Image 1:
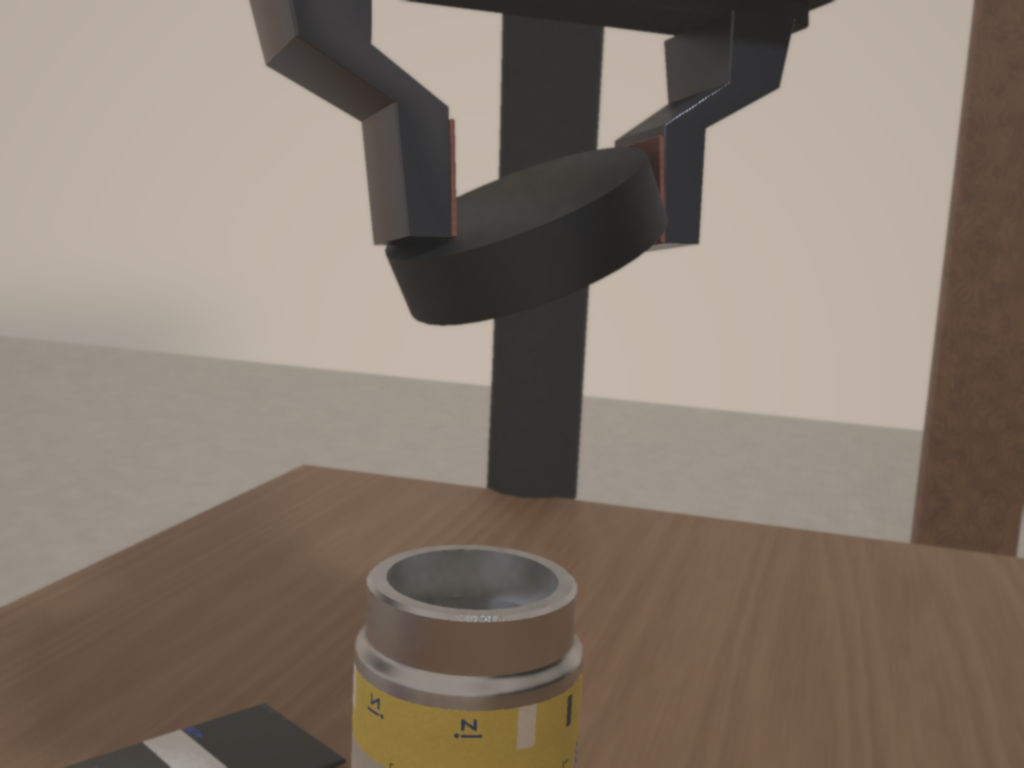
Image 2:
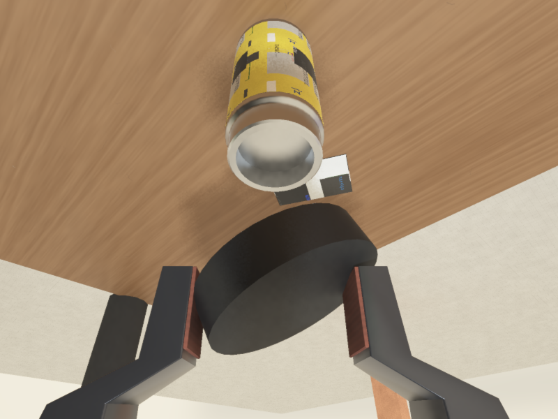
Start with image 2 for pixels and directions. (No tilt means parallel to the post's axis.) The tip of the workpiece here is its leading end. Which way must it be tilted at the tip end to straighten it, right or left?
right
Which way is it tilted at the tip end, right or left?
left
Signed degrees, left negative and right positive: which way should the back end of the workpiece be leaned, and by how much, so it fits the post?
-26°
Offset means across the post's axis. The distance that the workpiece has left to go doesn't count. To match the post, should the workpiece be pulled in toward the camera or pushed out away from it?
Pushed out
